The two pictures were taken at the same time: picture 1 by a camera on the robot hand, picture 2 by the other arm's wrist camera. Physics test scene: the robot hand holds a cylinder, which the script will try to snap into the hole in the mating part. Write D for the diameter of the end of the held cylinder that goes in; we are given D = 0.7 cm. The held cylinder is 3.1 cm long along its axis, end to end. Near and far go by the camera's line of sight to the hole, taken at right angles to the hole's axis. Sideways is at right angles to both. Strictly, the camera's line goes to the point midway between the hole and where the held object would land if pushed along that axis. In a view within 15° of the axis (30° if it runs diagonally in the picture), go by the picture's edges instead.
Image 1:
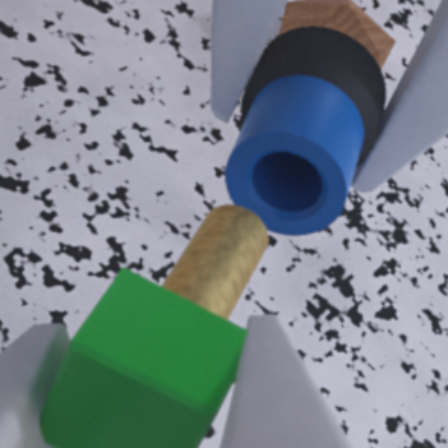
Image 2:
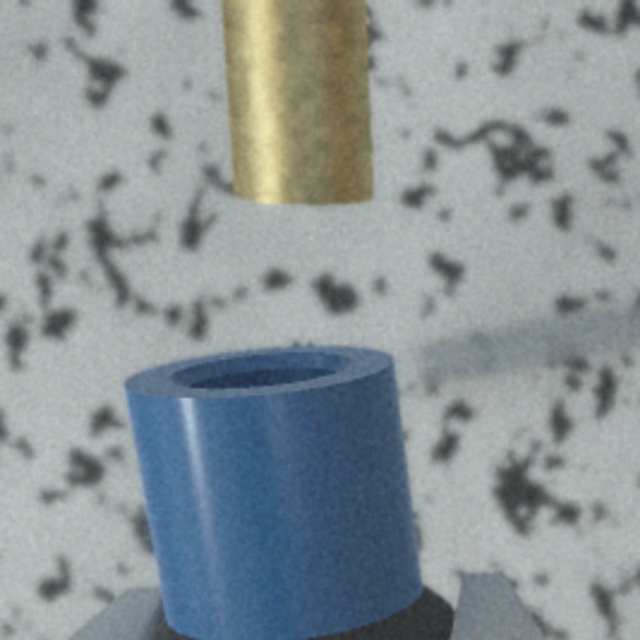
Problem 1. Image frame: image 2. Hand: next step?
Tilt the cylinder's rear end 5° left and 2° to the far side, pivoting on its leading end. Move the cylinder 0.34 cm left and 0.15 cm to the near side. Then push it straight in.
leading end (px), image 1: (236, 233)
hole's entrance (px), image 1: (285, 185)
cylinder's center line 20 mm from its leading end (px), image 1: (166, 349)
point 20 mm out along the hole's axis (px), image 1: (244, 299)
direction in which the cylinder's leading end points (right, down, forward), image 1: [0.13, -0.60, 0.79]
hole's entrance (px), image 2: (261, 369)
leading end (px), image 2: (304, 196)
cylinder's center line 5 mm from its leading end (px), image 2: (299, 95)
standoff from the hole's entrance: 0.84 cm
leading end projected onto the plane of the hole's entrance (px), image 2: (327, 358)
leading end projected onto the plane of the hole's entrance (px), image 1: (253, 189)
